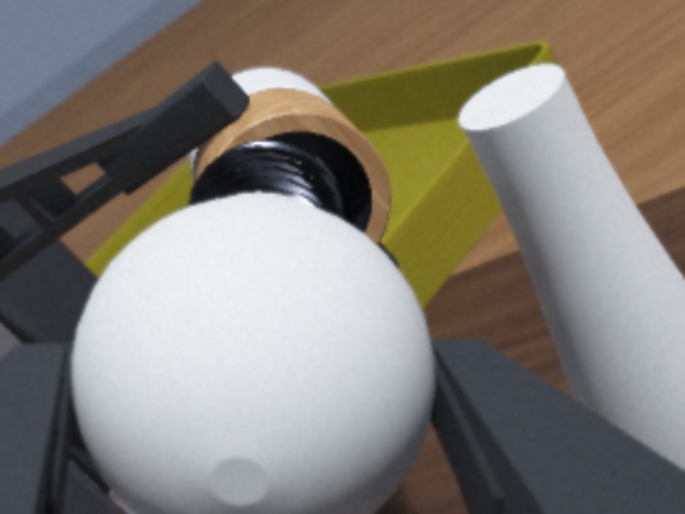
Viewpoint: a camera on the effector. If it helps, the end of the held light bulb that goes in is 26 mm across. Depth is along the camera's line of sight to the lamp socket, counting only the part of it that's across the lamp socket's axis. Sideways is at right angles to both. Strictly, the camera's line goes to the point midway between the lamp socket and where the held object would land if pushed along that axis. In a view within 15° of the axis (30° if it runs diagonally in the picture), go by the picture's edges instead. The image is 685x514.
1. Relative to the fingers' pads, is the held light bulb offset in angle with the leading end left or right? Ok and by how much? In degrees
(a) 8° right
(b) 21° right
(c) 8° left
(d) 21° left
a

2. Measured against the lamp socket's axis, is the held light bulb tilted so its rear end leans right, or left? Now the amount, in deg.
Left, 10°

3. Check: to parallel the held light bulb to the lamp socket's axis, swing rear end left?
No

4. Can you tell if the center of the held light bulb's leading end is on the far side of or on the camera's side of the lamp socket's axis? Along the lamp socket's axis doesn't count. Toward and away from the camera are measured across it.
Camera's side

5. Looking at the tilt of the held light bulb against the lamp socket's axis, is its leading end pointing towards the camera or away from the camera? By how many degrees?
Towards, 2°

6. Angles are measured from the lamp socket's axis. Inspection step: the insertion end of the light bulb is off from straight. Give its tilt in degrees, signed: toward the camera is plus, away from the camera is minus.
2°
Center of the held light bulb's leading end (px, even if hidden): [265, 211]
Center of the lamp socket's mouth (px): [295, 207]
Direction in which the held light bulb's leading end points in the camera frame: [0.16, -0.46, 0.88]
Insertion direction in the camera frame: [0.02, -0.36, 0.93]
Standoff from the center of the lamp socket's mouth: 11.7 mm
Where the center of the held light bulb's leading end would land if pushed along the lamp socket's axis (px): [258, 193]
